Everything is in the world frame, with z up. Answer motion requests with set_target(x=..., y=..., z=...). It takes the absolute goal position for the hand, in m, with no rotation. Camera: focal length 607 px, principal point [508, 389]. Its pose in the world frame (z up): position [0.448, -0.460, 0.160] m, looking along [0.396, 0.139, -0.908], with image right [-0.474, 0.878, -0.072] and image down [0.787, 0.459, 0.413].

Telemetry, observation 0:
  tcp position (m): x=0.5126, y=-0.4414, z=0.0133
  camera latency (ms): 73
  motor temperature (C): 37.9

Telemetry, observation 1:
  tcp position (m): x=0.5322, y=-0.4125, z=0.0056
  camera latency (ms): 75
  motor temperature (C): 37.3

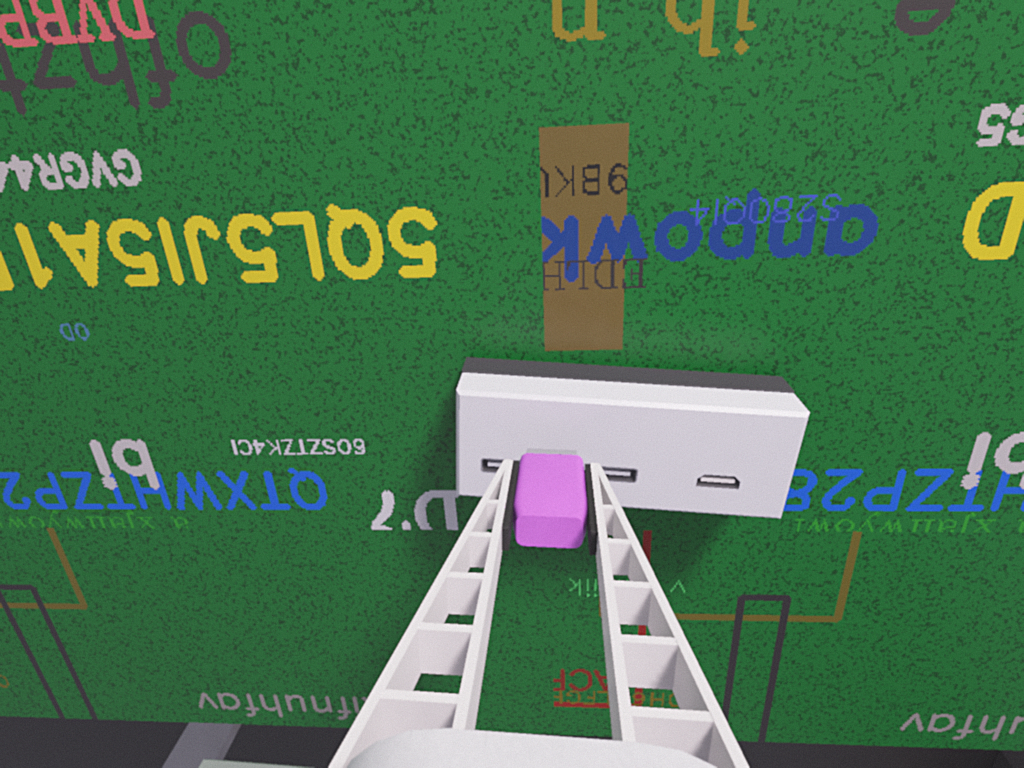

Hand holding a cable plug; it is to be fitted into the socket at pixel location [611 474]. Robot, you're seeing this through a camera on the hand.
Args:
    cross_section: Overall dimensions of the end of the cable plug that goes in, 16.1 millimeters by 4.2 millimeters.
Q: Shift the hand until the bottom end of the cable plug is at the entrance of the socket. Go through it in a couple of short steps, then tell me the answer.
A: Now at x=0.5322, y=-0.4125, z=0.0056
Move by x=0.0008, y=0.0240, z=-0.0090
x: 0.5322 + 0.0008 = 0.5330
y: -0.4125 + 0.0240 = -0.3885
z: 0.0056 - 0.0090 = -0.0034
Answer: set_target(x=0.5330, y=-0.3885, z=-0.0034)

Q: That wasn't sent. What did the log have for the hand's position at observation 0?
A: x=0.5126, y=-0.4414, z=0.0133

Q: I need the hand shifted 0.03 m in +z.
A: set_target(x=0.5322, y=-0.4125, z=0.0356)
